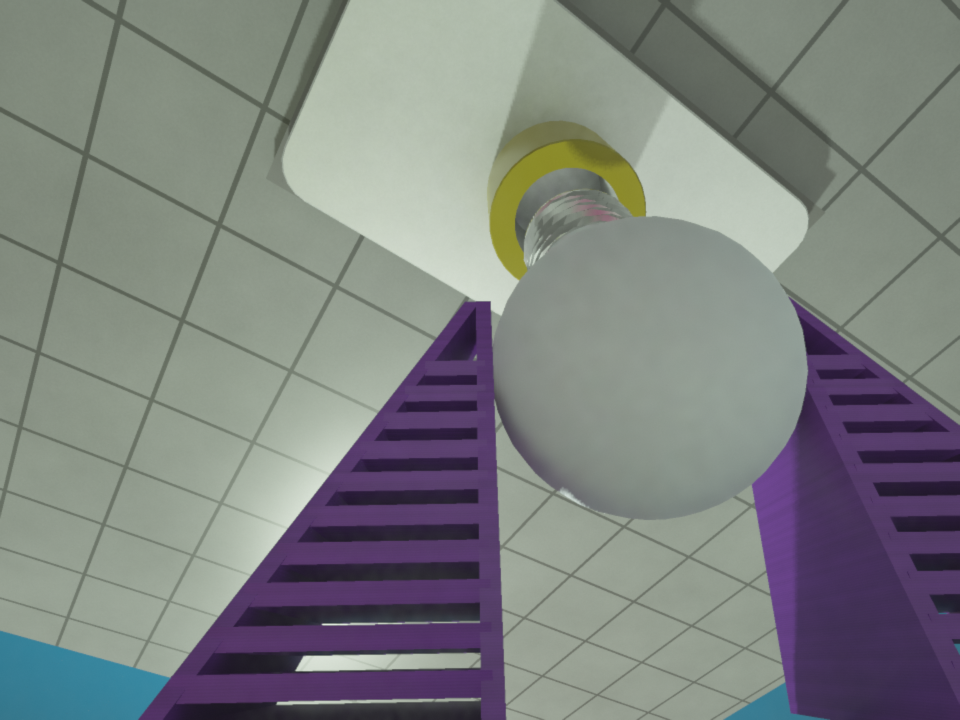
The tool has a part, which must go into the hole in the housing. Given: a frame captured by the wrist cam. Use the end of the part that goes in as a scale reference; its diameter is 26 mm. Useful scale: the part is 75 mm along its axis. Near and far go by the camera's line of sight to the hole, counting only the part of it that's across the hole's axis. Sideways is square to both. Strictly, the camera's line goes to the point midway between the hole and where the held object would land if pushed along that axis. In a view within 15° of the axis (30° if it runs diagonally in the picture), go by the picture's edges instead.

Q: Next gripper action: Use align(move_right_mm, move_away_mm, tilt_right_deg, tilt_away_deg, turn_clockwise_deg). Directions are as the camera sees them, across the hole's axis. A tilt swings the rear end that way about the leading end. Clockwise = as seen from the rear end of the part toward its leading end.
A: align(-0.2, 0.3, 0, 0, 0)
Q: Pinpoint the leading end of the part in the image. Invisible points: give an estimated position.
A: [578, 243]
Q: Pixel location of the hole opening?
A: [567, 222]
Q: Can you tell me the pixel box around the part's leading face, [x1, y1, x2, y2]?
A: [526, 191, 629, 290]
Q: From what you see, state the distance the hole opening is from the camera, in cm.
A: 14.6 cm
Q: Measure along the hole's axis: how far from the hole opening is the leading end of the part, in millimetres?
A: 16 mm
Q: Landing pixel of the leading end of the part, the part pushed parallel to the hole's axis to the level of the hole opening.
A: [567, 221]
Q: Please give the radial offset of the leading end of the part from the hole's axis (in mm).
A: 0 mm
